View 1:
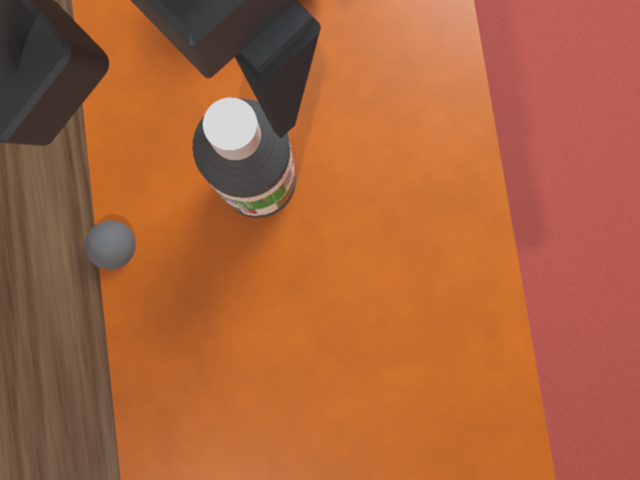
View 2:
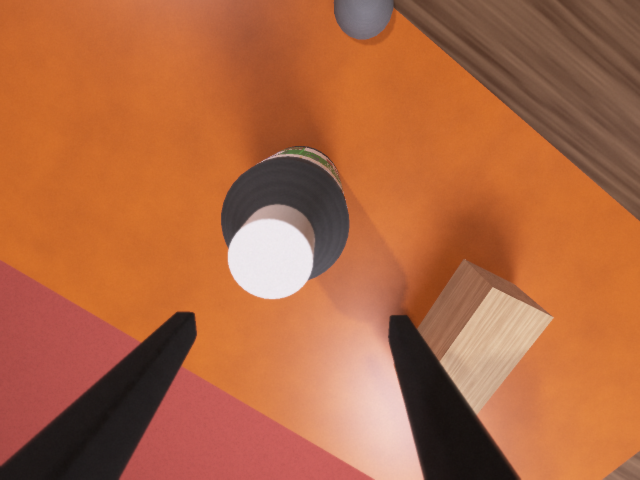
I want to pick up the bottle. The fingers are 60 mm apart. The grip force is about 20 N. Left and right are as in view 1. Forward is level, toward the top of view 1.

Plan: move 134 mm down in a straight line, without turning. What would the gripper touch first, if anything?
The bottle
